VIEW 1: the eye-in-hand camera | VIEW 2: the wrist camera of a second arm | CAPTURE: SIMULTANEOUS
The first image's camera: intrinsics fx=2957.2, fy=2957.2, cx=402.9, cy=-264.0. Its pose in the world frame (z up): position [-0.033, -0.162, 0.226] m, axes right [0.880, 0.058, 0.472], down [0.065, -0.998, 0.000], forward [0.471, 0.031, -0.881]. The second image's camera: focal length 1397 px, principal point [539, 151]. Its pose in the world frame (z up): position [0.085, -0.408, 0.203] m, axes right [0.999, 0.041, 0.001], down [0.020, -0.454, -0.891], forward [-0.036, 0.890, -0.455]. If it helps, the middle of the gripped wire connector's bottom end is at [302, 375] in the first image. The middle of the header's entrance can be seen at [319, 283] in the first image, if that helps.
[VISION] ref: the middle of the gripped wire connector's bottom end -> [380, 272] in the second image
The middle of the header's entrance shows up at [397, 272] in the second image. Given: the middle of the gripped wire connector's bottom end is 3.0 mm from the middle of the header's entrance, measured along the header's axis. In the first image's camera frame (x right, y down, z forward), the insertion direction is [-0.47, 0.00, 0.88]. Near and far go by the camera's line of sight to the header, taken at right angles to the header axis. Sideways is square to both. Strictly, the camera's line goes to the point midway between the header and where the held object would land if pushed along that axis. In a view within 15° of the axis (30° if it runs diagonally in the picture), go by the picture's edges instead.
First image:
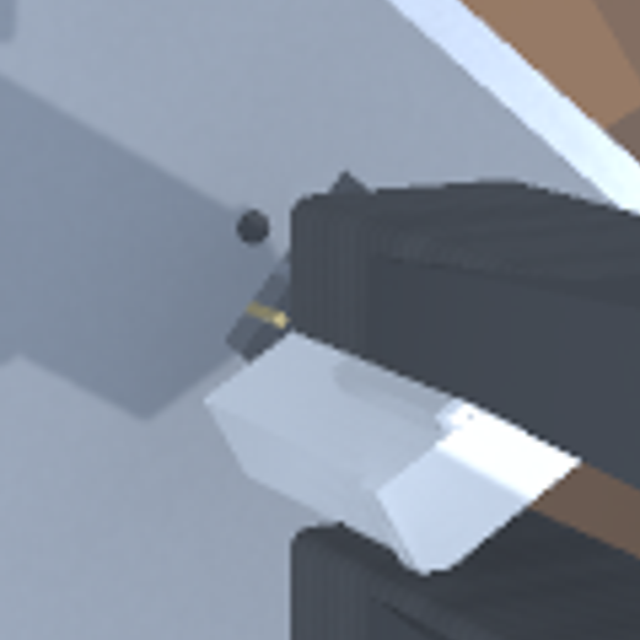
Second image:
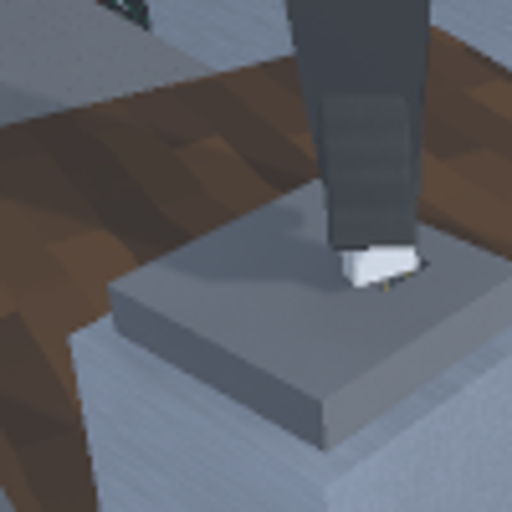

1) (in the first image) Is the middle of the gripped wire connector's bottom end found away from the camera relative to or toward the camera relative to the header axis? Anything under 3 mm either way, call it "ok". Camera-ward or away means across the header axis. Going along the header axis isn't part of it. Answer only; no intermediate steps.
ok
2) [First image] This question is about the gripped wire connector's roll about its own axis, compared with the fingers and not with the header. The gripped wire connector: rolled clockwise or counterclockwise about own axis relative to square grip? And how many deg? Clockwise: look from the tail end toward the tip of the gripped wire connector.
Counterclockwise, 30°
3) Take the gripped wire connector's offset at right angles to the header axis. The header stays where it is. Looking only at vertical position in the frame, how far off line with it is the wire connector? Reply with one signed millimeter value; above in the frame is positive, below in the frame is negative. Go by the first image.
-5.4 mm
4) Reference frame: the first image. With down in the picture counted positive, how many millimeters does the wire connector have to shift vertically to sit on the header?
-5.4 mm
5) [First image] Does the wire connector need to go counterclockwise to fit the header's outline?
Yes
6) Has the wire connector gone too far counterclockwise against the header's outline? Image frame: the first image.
No
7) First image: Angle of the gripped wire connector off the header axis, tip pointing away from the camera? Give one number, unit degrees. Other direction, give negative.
0
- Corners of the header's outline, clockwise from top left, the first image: [344, 168], [412, 227], [294, 399], [223, 341]
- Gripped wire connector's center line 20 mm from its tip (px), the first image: [468, 446]
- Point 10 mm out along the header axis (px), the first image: [397, 311]
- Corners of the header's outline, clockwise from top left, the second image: [361, 280], [408, 252], [432, 263], [385, 292]
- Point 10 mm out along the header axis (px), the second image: [394, 225]
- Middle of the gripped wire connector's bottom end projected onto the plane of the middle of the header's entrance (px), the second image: [380, 285]
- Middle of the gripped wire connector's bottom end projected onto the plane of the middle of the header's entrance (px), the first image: [280, 365]
